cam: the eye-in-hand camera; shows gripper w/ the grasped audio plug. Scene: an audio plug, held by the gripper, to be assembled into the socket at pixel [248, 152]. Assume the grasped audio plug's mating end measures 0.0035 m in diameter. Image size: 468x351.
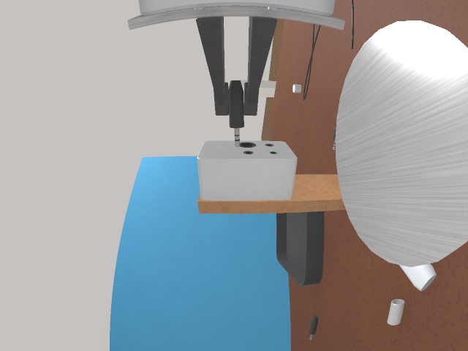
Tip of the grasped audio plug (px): (237, 146)
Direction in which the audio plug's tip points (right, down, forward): [0.03, 0.91, 0.42]
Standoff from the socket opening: 5.8 mm
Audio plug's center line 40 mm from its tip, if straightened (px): (237, 88)
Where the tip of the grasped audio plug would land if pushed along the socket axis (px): (237, 153)
